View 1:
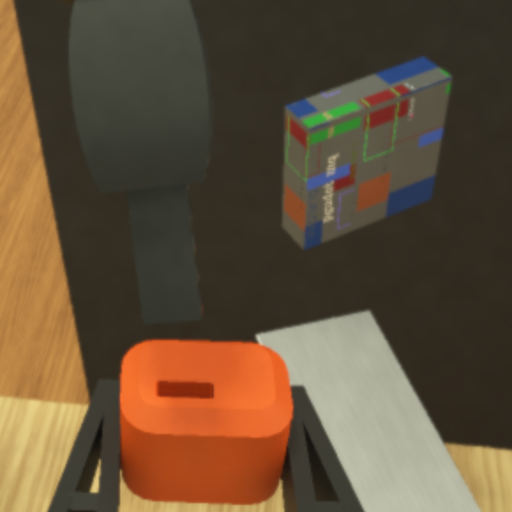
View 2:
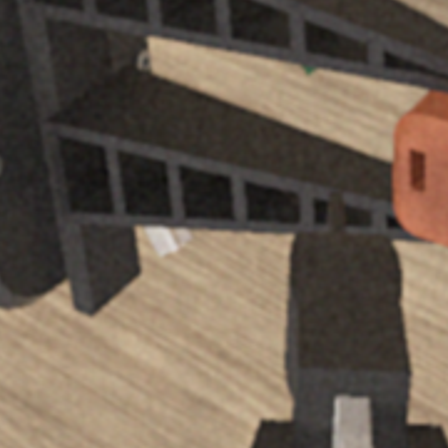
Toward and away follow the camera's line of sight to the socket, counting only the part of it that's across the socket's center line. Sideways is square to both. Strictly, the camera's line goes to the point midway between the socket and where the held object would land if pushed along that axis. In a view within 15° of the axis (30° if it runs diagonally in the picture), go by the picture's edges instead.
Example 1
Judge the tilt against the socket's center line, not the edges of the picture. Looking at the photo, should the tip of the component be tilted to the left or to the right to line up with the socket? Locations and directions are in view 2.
To the right.

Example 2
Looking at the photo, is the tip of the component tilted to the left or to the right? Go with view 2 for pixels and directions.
To the left.

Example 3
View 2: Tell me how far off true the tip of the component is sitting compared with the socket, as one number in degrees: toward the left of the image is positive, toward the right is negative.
21°

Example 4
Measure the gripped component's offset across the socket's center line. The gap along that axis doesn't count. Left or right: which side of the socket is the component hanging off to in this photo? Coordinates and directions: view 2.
left

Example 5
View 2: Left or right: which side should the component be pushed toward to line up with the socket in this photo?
right

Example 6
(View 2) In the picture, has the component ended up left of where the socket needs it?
Yes

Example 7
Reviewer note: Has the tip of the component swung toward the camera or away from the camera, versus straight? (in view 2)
The tip has swung 27° away from the camera.
